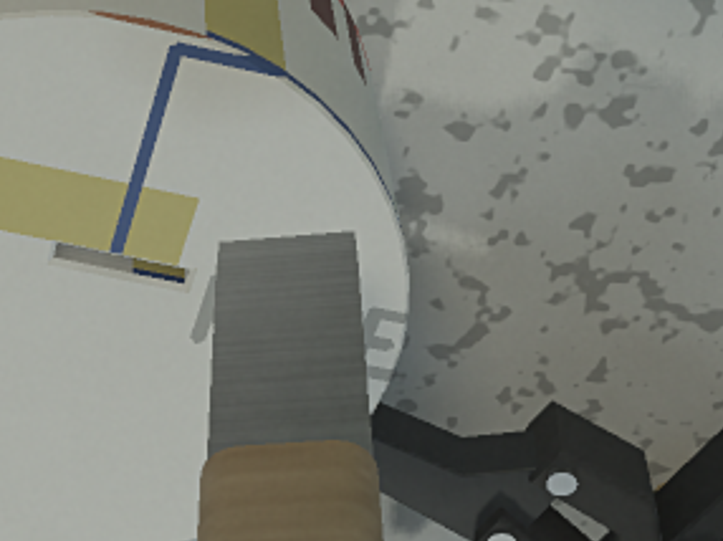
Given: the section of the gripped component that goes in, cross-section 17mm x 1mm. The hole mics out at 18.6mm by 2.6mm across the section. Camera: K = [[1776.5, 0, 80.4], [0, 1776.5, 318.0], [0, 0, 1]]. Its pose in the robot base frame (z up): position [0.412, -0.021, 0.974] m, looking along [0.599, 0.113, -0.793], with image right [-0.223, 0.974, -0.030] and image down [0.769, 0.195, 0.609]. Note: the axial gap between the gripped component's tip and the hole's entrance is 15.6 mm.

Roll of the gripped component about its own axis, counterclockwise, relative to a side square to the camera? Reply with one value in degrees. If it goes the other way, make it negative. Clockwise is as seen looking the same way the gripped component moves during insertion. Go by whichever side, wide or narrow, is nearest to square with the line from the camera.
4
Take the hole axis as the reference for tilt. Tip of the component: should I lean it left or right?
Left.
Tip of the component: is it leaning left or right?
Right.
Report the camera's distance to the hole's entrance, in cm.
24.2 cm
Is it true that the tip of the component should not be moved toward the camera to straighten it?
No
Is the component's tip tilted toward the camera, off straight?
No.
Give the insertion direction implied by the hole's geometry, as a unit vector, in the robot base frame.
[0.00, 0.00, -1.00]
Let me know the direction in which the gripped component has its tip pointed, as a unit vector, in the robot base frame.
[0.04, 0.07, -1.00]
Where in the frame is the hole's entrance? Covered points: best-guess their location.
(121, 266)
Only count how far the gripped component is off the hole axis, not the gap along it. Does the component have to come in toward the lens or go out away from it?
out
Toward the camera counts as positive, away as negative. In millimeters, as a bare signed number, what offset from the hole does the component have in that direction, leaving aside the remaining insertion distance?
14.6
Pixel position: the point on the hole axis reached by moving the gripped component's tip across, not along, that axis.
(120, 337)
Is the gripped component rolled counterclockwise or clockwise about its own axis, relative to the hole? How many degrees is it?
Counterclockwise, 22°
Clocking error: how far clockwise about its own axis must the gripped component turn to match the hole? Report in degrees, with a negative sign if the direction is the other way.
22
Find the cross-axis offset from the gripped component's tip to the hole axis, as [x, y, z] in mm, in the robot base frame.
[20.2, -16.2, 0.0]
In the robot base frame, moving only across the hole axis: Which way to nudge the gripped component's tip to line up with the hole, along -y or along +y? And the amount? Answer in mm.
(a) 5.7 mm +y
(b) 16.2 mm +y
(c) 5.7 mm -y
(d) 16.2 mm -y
d
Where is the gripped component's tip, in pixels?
(286, 238)
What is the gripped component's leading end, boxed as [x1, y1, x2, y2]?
[218, 230, 355, 245]
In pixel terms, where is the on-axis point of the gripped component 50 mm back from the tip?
(290, 498)
